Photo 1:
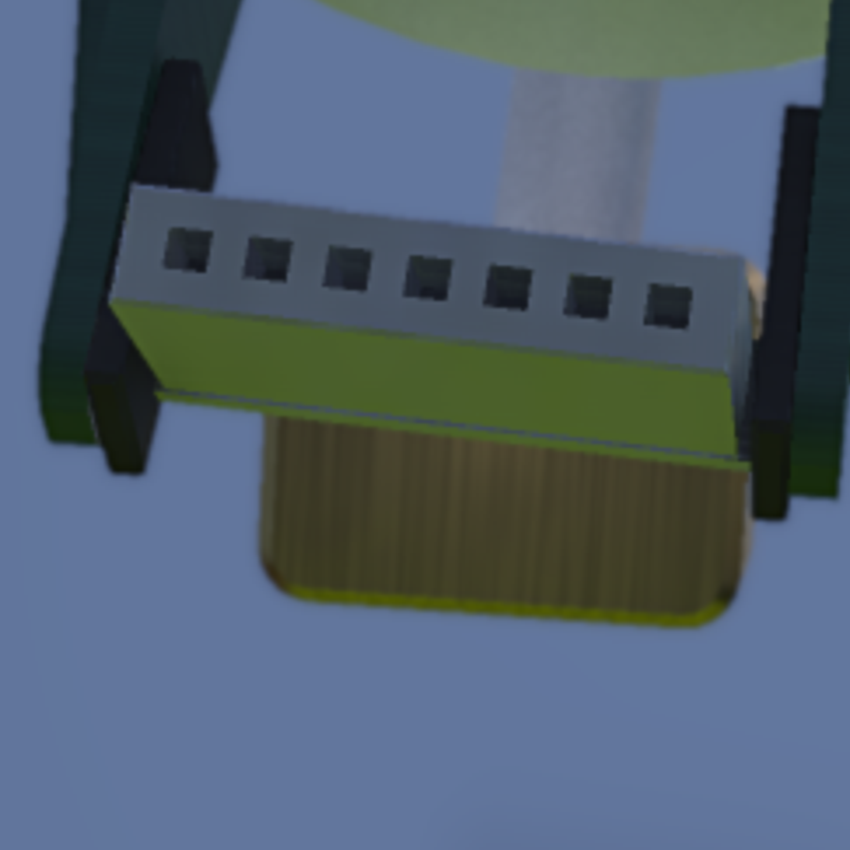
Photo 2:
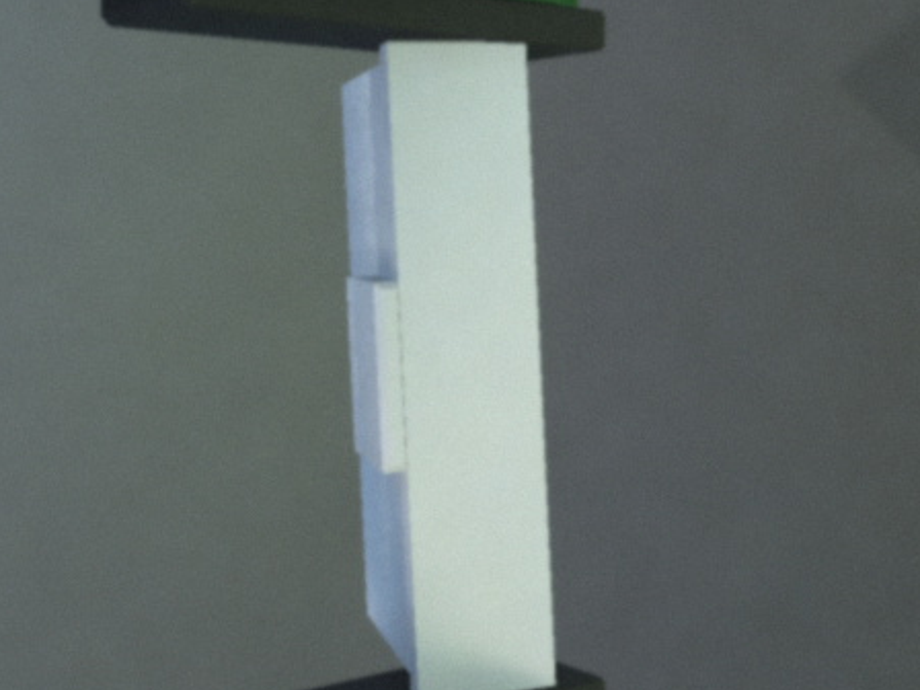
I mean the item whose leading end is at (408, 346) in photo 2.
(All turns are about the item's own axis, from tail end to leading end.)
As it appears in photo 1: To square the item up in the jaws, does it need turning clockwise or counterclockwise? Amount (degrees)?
3 degrees counterclockwise
